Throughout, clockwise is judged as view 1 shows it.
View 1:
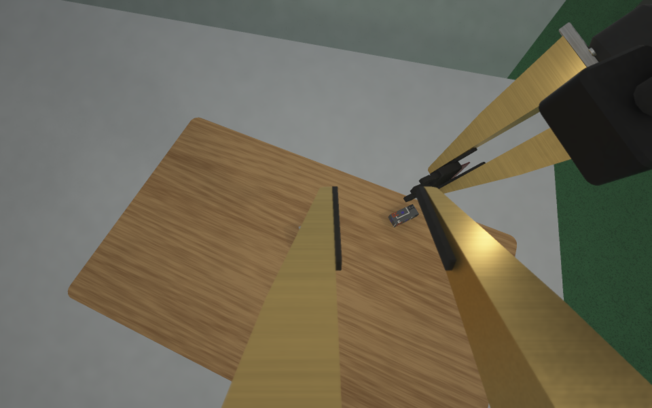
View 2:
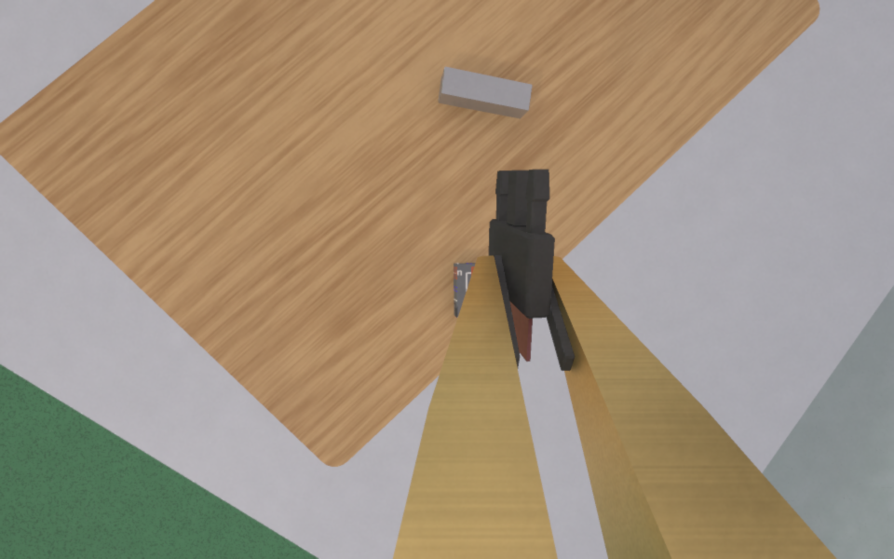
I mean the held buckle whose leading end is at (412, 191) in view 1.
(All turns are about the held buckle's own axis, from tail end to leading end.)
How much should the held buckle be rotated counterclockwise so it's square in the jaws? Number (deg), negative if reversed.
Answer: -9
